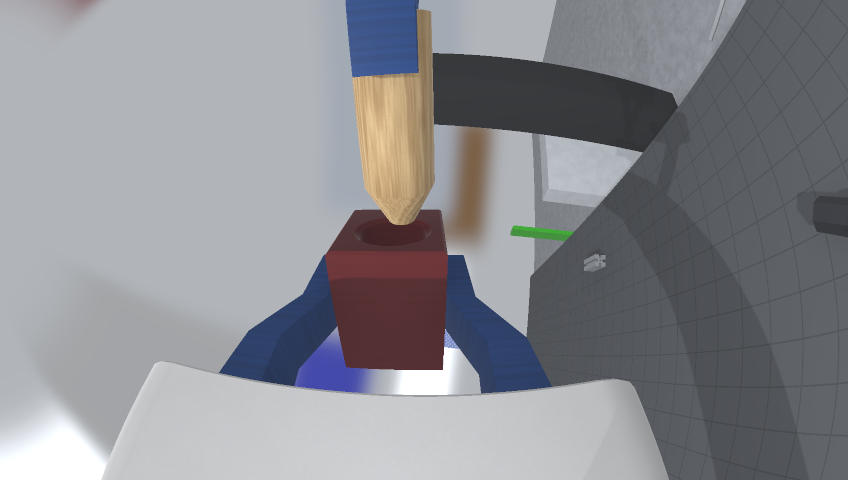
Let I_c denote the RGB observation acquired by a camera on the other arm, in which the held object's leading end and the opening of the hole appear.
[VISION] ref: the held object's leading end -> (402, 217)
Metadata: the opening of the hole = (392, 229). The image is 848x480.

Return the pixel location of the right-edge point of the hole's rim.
(426, 228)
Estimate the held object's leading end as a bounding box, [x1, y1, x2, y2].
[388, 211, 415, 225]
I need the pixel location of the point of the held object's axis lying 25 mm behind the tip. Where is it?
(398, 163)
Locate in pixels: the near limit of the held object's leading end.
(402, 225)
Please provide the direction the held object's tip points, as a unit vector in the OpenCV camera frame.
[0.03, 0.81, 0.58]
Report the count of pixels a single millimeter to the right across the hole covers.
2.3
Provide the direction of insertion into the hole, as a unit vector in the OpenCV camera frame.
[0.00, 0.92, 0.40]
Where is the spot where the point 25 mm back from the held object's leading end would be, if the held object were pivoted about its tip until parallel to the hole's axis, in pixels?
(400, 160)
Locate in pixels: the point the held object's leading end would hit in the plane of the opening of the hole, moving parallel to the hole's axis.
(402, 226)
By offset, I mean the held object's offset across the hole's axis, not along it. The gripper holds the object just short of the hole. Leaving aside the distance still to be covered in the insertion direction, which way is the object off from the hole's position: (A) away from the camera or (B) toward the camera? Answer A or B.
A
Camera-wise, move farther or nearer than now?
Nearer
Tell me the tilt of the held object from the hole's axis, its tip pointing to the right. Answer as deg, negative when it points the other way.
2.7
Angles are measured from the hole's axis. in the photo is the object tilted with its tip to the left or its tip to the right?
right
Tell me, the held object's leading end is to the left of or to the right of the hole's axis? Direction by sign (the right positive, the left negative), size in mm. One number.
4.1
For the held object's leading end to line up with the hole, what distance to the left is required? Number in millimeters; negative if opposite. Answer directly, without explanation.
4.1
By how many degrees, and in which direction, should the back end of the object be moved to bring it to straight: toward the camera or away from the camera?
11.6°, away from the camera
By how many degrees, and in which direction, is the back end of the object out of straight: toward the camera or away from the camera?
11.6°, toward the camera
